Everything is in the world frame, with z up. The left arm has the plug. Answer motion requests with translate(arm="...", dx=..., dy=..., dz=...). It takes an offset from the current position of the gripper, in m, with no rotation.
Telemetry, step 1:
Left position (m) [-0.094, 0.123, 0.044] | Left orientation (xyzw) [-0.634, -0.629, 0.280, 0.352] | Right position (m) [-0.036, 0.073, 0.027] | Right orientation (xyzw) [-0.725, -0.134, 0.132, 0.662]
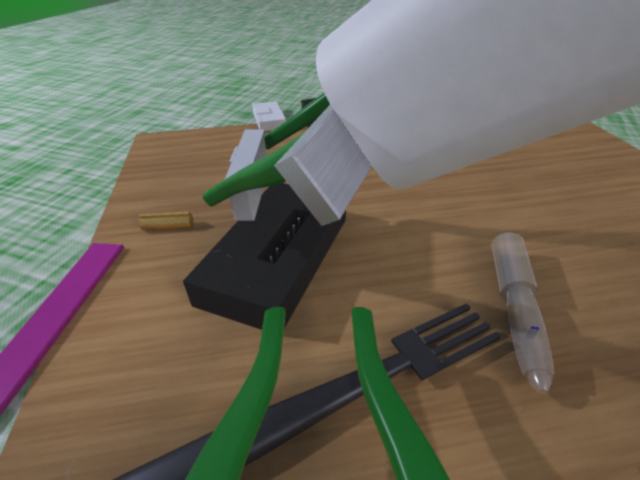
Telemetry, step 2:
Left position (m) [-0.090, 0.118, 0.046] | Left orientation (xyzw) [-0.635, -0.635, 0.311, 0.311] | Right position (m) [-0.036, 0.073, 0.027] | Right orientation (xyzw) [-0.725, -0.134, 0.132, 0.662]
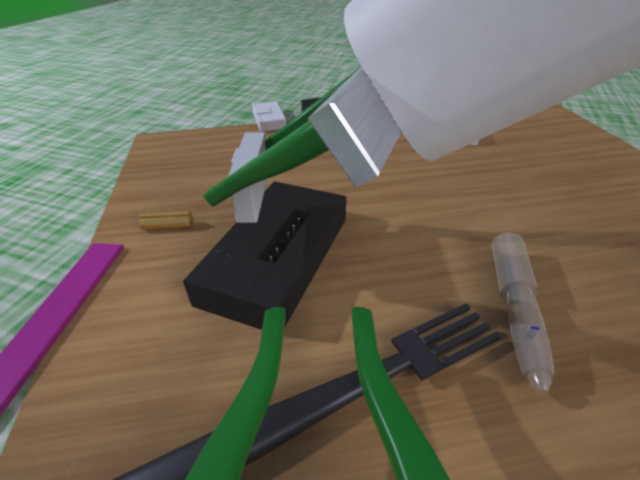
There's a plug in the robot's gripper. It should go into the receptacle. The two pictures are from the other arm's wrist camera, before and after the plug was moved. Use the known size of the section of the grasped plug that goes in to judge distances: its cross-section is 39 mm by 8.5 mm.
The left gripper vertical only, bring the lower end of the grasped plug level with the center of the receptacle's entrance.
translate(arm="left", dx=0.000, dy=0.000, dz=-0.018)
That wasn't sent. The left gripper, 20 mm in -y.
translate(arm="left", dx=0.000, dy=-0.020, dz=0.000)
